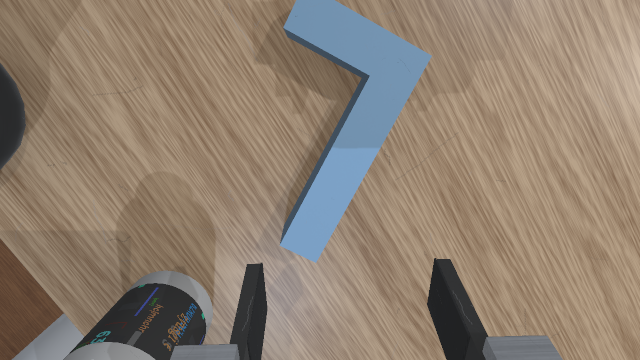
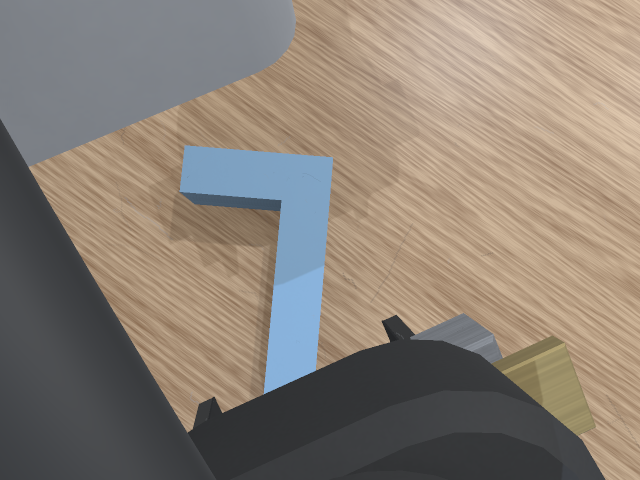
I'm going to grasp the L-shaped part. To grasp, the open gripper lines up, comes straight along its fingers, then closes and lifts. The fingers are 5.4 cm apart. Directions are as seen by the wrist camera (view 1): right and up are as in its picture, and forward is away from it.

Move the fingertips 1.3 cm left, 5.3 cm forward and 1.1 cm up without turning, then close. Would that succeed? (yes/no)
no
